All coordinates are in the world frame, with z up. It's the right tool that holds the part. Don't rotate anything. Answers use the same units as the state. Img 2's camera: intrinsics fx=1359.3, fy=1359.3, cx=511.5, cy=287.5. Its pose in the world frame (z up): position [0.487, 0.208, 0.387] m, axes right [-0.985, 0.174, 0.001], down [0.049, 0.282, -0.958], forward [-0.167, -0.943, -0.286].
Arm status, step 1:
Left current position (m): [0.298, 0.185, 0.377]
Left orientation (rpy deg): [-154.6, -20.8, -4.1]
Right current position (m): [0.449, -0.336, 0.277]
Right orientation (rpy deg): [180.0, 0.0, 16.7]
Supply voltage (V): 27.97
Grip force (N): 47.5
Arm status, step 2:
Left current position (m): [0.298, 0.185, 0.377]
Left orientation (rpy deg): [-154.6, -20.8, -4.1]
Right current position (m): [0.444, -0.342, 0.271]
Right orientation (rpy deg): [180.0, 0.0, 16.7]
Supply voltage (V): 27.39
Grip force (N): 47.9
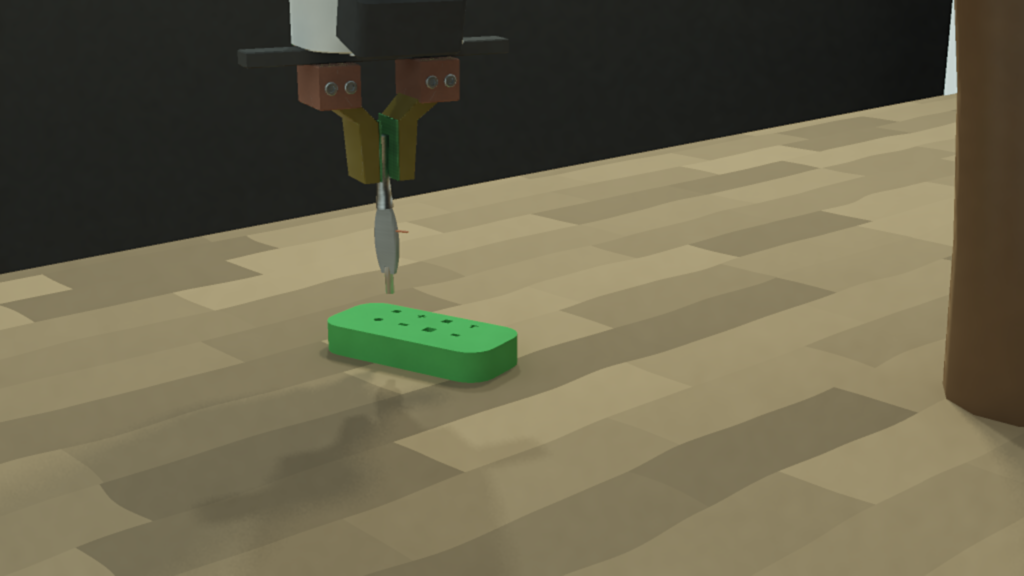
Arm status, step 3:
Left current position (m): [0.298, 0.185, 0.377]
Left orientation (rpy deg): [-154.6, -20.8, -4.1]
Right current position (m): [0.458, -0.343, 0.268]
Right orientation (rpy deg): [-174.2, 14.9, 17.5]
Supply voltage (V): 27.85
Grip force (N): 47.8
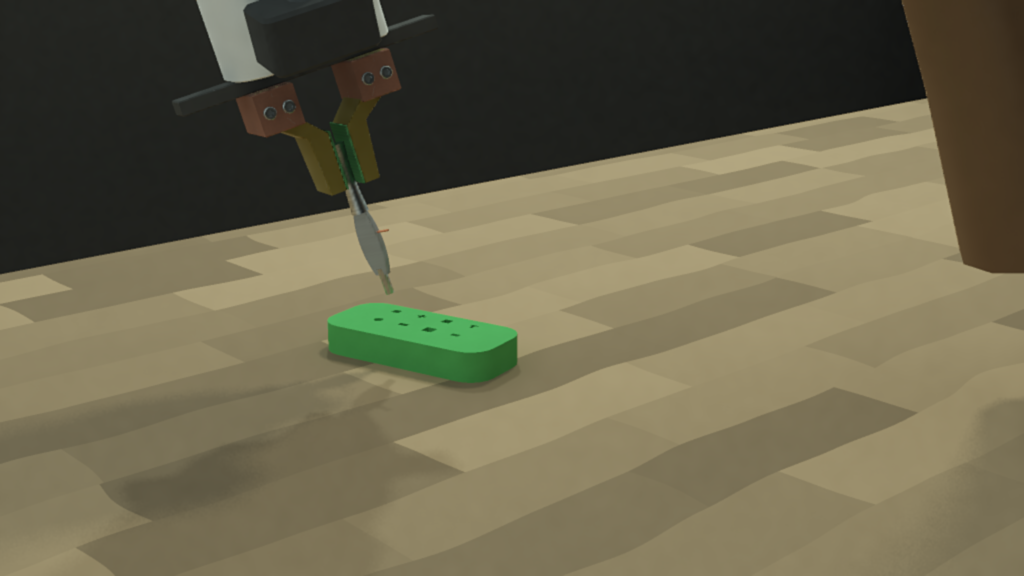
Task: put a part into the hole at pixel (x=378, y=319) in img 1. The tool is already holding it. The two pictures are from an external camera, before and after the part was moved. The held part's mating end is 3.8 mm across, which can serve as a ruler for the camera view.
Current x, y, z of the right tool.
[0.458, -0.343, 0.268]
